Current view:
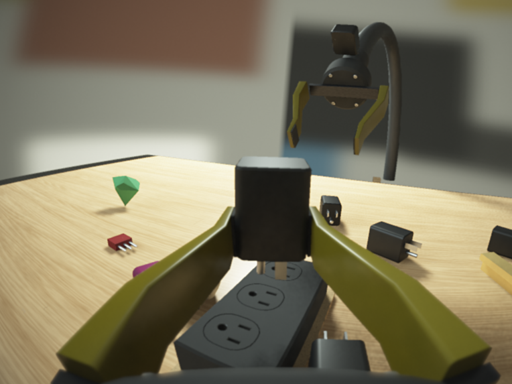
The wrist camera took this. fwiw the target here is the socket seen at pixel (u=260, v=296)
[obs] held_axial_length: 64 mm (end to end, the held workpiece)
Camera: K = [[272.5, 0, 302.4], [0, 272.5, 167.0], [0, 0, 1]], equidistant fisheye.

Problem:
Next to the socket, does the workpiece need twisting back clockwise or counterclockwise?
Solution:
clockwise
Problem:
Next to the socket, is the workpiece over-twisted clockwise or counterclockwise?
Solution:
counterclockwise
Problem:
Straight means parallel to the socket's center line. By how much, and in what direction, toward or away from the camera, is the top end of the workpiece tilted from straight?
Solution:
2° toward the camera
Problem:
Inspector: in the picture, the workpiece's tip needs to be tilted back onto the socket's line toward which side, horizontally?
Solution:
Left
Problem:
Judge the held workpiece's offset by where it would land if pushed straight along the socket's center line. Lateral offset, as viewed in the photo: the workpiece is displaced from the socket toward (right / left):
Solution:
Right
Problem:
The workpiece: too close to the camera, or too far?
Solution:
Too close
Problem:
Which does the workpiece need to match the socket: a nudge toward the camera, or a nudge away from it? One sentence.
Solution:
It needs a nudge away from the camera.
